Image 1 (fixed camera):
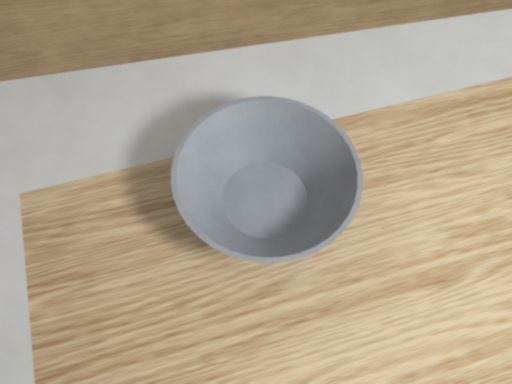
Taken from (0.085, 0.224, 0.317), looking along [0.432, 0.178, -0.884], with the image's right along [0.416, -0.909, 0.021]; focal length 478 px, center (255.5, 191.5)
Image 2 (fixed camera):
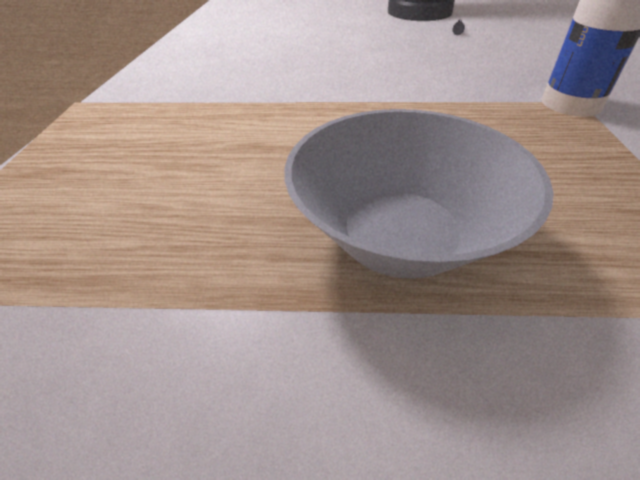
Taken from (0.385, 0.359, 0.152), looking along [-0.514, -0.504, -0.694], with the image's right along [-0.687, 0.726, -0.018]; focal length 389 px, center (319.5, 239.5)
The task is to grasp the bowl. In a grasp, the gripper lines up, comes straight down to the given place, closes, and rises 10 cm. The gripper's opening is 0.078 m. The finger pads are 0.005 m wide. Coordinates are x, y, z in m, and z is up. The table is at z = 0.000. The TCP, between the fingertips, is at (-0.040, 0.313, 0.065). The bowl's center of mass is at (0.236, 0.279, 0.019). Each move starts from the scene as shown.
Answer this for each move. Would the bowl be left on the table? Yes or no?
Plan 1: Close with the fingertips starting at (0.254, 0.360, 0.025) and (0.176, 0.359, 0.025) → Yes
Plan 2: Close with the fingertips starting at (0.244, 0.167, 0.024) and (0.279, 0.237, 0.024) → Yes
